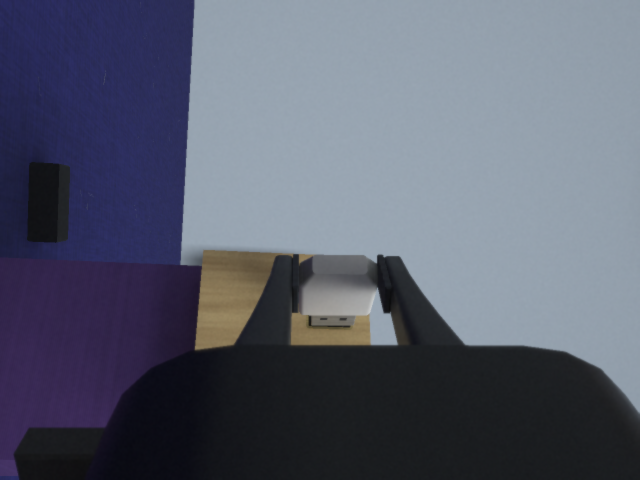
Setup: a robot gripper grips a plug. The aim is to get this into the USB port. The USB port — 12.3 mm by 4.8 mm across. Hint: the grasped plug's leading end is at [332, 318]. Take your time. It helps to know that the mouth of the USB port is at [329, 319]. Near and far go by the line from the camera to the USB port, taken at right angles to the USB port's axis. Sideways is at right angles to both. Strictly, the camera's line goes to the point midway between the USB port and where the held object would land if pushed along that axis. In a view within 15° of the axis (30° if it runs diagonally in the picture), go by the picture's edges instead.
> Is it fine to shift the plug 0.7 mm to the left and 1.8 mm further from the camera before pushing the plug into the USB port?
No. Swing the plug's rear end 4 degrees to the right and 2 degrees further from the camera, pivoting on its leading end. Then make that move, and guide it straight in.
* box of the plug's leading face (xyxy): [310, 310, 353, 325]
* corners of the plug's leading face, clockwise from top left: [310, 310], [353, 310], [353, 325], [310, 325]
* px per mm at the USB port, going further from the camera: 3.2
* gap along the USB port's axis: 5.9 mm
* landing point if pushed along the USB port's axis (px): [329, 325]
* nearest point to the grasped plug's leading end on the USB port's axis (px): [332, 311]
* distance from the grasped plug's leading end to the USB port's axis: 1.9 mm
